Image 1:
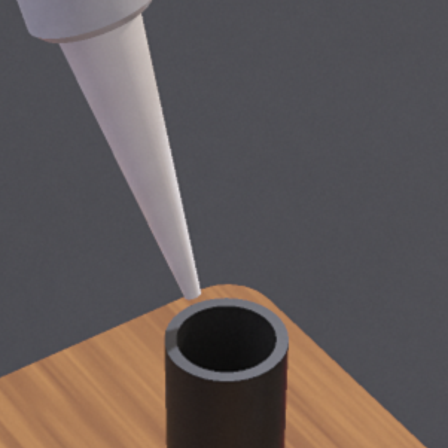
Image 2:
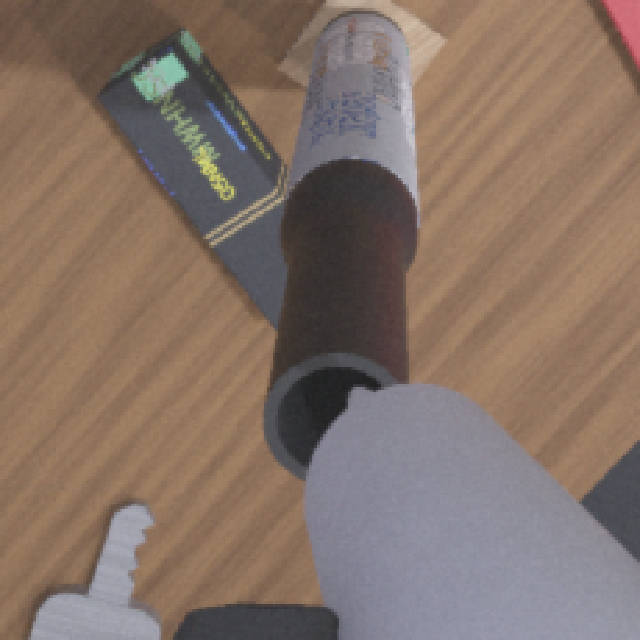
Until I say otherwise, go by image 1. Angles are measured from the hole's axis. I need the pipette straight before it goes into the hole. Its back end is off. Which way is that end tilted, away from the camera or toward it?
Away from the camera.
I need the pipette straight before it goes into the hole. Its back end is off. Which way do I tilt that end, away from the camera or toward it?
Toward the camera.
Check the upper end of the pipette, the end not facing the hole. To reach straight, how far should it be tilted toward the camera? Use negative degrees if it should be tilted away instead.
12°
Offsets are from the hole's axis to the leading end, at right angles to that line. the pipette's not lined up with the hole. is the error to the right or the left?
to the left
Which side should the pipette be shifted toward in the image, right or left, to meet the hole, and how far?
Right, 3.7 mm
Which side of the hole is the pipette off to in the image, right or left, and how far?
Left, 3.7 mm
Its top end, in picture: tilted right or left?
left
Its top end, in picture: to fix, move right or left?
right
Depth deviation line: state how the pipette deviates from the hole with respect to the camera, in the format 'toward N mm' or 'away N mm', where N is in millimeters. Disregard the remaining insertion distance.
away 3.2 mm
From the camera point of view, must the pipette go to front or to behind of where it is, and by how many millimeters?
To front, 3.2 mm
